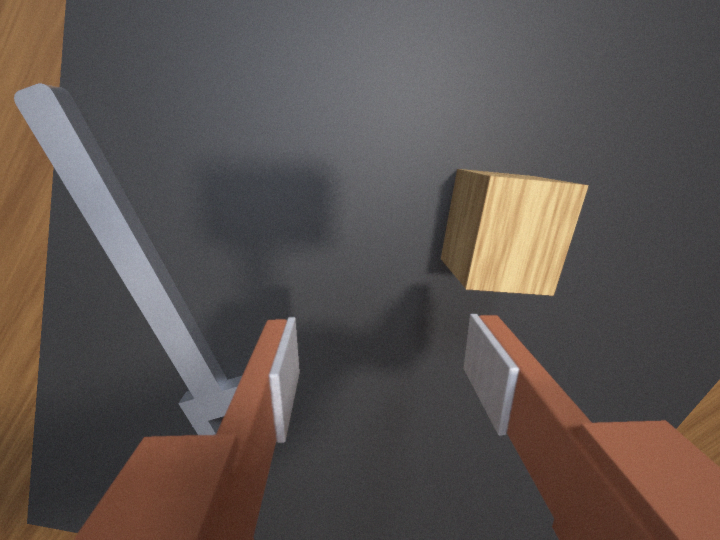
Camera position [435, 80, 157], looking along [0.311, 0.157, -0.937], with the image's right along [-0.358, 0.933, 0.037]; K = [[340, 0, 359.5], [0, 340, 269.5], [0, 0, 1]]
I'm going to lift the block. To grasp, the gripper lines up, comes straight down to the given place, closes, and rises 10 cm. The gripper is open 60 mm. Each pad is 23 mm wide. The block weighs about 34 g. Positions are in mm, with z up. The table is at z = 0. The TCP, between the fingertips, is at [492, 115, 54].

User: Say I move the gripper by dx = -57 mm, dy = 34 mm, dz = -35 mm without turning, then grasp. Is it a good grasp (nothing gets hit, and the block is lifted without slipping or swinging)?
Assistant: Yes.
